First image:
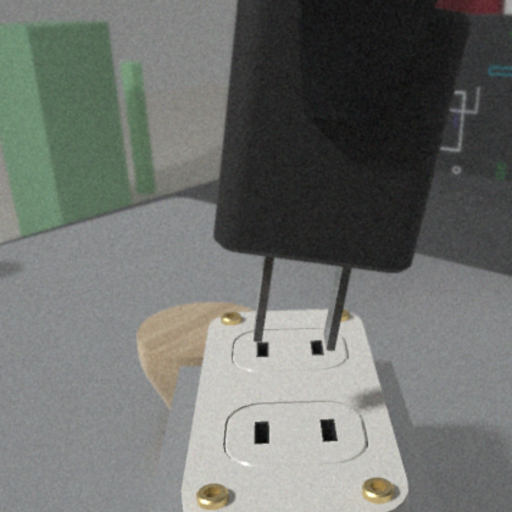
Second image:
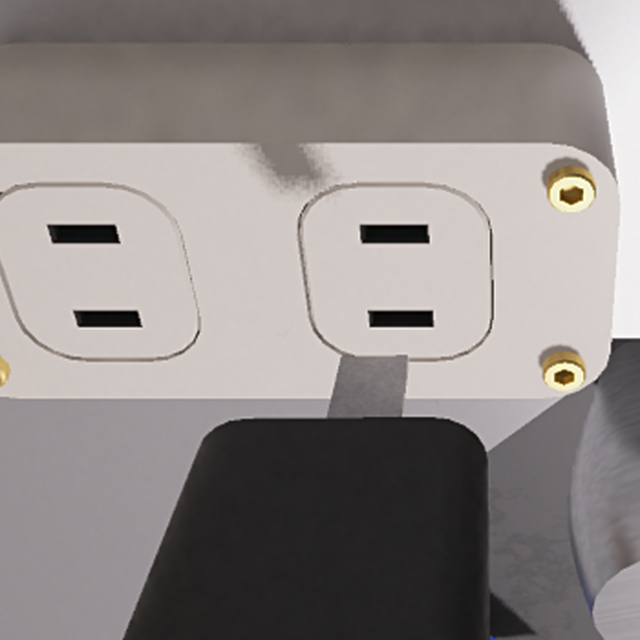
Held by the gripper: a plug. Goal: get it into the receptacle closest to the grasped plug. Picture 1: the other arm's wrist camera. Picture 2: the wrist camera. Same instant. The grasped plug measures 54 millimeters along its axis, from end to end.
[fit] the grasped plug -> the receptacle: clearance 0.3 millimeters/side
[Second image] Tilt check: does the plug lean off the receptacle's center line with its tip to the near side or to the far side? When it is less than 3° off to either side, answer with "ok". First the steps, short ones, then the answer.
Tip at (378, 414)
20 mm back along its center line: (350, 584)
If it were straight, that would be at (350, 613)
The difference has a component of 25.4 px to the near side
At about 7.42 px/mm, that's 25.4 / 7.42 = 3.4 mm
Its back end leans asin(3.4 / 20) = 10° that way, so its tip points to the far side
=> far side

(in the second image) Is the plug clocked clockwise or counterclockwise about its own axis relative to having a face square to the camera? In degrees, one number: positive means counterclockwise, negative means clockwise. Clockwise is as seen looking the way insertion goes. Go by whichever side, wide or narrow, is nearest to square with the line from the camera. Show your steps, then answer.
Across its tip, its midline runs from (346, 414) to (411, 413)
Square to the camera, that would run from (346, 409) to (410, 418)
So it's rolled about 10° counterclockwise
=> +10

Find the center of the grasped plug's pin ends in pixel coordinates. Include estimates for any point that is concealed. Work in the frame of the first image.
(293, 339)

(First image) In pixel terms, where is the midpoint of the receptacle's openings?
(295, 431)

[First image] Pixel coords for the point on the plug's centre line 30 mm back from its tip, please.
(322, 169)

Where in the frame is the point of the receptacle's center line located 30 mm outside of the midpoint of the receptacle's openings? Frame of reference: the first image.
(291, 283)

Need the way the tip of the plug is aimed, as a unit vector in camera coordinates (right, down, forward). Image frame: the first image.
[-0.15, 0.86, 0.48]

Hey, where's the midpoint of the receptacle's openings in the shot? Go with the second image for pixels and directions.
(397, 277)

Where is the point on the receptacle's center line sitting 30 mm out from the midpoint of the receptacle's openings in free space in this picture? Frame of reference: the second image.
(365, 510)

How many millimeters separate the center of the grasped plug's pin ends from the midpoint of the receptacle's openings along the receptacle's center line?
19.4 mm

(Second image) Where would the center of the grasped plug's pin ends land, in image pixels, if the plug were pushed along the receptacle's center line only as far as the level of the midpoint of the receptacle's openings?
(397, 277)

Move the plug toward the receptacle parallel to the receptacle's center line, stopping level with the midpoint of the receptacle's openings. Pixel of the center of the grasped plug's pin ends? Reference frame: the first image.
(295, 431)

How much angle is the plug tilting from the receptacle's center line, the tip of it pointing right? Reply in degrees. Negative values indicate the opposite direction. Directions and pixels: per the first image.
-10
